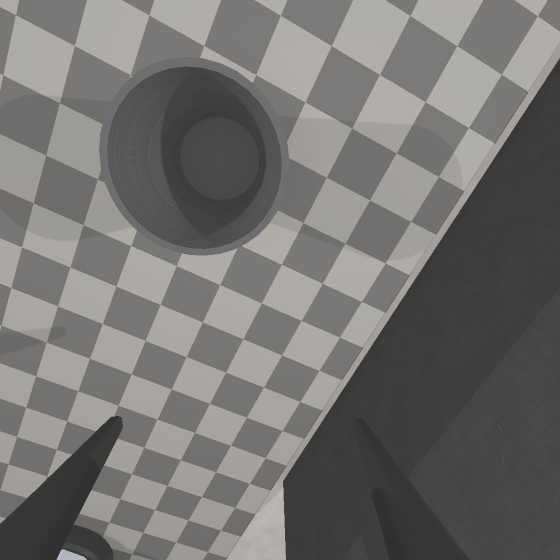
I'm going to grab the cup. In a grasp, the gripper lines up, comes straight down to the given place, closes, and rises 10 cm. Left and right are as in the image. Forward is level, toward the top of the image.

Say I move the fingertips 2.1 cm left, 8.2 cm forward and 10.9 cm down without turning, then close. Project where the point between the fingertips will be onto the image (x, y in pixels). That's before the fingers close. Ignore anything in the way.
(213, 179)

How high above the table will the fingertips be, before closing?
4.0 cm

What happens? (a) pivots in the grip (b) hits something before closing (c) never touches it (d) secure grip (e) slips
d
